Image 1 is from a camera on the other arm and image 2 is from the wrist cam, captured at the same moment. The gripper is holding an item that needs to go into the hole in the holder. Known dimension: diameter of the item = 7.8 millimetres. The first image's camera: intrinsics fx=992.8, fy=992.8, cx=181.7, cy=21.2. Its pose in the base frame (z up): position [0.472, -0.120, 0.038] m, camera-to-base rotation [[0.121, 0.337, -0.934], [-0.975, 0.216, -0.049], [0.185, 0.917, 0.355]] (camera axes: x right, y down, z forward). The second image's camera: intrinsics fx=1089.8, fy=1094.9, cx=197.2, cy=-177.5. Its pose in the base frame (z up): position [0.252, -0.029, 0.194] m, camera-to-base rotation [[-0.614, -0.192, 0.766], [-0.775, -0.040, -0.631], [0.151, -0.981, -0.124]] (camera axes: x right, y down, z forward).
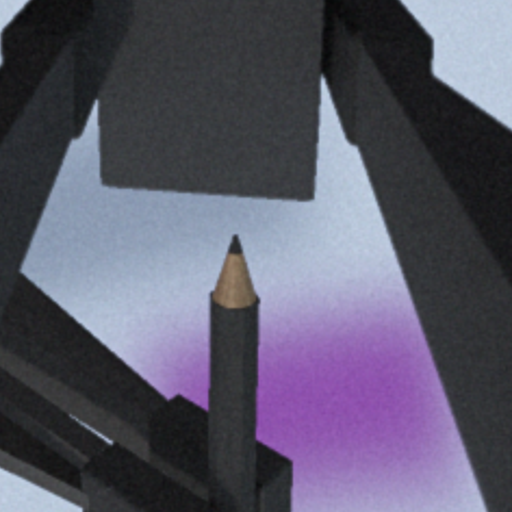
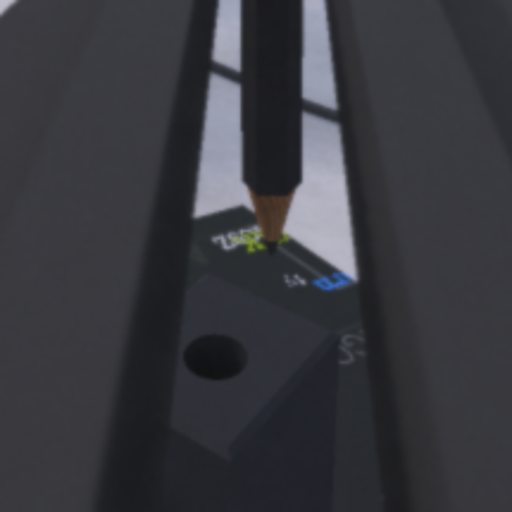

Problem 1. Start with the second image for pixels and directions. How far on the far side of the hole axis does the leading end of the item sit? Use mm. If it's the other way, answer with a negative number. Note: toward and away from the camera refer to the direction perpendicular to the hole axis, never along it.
-1
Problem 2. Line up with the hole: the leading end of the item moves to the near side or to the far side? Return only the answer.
far side
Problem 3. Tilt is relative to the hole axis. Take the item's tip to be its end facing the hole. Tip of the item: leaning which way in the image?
Right
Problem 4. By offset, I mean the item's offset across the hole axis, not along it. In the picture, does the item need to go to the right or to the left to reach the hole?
It needs to go to the left.
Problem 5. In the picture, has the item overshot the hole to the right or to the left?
It has overshot to the right.
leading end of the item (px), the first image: (235, 235)
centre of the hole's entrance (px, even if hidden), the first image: (209, 154)
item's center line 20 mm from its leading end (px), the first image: (233, 348)
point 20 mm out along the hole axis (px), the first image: (209, 277)
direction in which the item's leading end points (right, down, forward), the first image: [0.00, -0.95, -0.31]
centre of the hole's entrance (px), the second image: (215, 356)
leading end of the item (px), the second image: (271, 254)
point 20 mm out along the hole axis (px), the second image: (217, 225)
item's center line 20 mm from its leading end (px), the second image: (271, 113)
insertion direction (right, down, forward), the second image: [-0.01, 0.97, 0.23]
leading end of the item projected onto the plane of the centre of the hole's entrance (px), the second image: (268, 364)
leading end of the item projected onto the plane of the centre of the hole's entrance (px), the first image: (236, 135)
